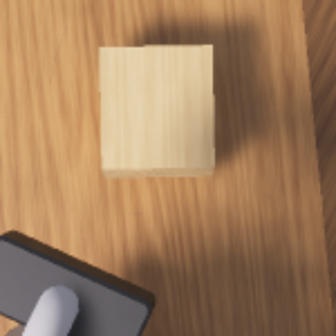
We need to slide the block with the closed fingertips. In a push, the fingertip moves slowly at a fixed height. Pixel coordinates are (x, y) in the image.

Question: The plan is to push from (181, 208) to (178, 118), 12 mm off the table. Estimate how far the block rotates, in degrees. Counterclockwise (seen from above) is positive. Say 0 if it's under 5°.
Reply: 15
